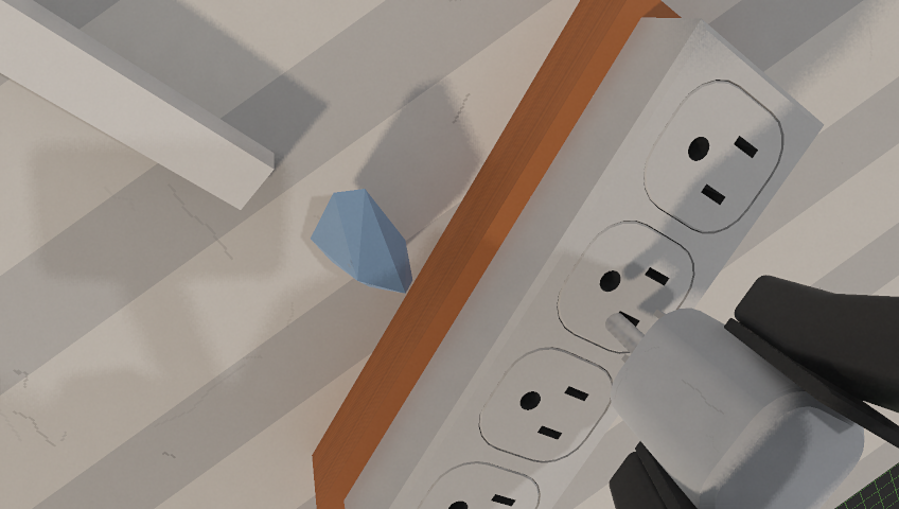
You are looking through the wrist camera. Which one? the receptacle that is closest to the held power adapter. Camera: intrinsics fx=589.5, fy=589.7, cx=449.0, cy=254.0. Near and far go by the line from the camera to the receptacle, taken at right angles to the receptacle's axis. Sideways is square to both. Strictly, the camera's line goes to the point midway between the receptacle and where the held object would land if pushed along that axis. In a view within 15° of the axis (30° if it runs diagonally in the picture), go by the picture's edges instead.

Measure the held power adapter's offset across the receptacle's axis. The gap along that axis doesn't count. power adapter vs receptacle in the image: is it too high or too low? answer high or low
low
